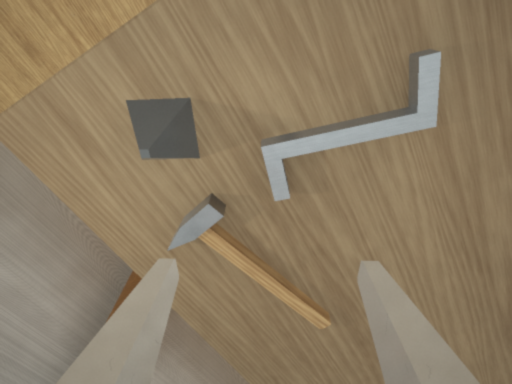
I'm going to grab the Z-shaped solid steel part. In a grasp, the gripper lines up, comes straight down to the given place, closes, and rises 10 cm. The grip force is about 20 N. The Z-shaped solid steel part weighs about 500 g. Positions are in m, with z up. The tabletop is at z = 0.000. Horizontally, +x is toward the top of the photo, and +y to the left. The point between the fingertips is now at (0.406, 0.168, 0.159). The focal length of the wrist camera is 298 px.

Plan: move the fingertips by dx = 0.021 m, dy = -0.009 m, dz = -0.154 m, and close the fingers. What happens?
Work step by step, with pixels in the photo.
Open fingertips: (229, 122) and (328, 122)
Their height above the table: 0.004 m
Way in: a finger hits the Z-shaped solid steel part at (330, 131).
Answer: A finger hits the Z-shaped solid steel part on the way in.

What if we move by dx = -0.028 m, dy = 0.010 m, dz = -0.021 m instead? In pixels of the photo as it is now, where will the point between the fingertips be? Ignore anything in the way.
(249, 275)

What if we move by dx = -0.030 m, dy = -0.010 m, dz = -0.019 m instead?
(284, 281)

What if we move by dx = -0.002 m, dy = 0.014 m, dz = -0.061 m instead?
(246, 201)

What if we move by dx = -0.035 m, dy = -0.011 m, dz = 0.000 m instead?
(286, 315)

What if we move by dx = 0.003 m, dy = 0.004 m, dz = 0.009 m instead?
(257, 278)

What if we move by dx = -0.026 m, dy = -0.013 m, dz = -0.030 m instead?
(288, 264)

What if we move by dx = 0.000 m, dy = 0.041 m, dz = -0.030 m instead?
(196, 227)

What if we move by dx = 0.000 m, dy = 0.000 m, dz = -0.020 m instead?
(267, 240)
